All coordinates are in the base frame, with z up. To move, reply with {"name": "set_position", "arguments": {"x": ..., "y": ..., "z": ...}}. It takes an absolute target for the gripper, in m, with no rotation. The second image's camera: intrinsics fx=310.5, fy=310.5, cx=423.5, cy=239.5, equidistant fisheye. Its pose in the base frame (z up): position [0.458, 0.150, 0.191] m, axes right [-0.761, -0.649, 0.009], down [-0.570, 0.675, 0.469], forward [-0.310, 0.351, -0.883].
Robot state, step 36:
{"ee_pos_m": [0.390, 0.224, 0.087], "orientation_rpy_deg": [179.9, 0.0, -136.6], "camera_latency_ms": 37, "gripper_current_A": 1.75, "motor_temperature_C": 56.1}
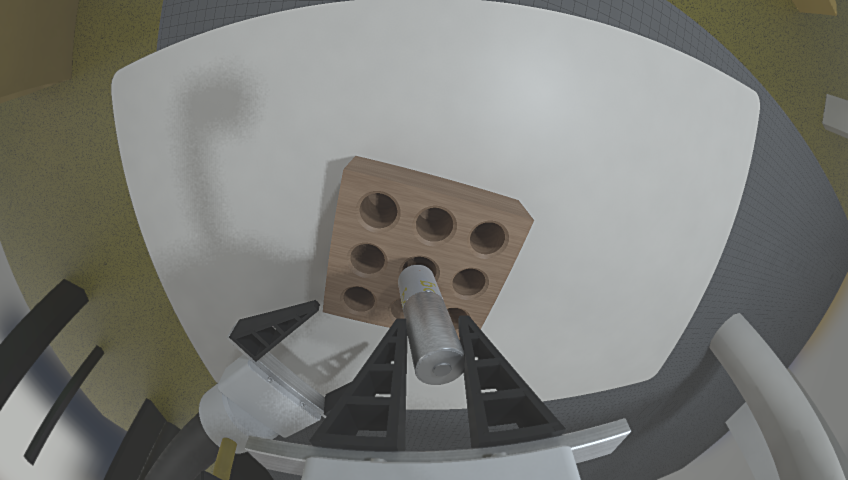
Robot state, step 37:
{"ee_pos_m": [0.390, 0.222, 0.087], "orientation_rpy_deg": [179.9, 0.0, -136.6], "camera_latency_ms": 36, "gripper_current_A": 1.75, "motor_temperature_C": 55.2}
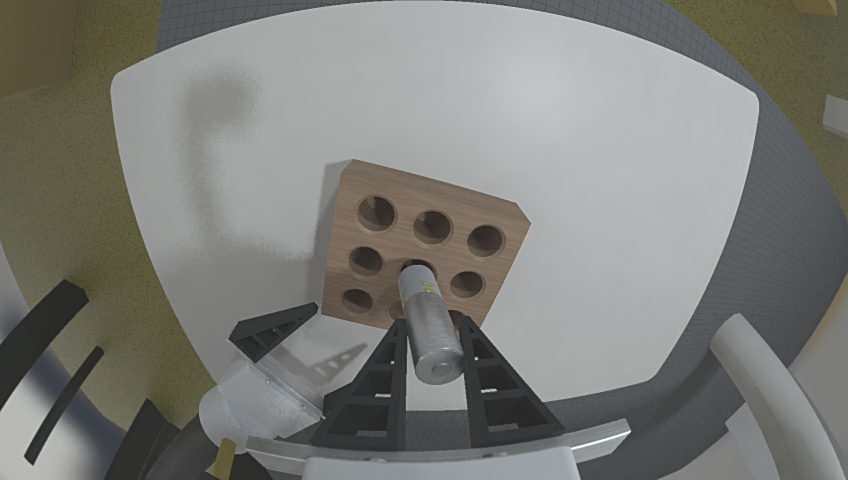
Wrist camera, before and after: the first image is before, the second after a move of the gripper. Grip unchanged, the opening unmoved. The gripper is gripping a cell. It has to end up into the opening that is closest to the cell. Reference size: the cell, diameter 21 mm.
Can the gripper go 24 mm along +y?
{"name": "set_position", "arguments": {"x": 0.390, "y": 0.246, "z": 0.087}}

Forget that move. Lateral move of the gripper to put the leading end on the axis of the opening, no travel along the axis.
{"name": "set_position", "arguments": {"x": 0.387, "y": 0.226, "z": 0.087}}

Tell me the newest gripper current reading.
1.75 A

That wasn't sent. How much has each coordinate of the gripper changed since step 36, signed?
[0.000, -0.002, 0.000]
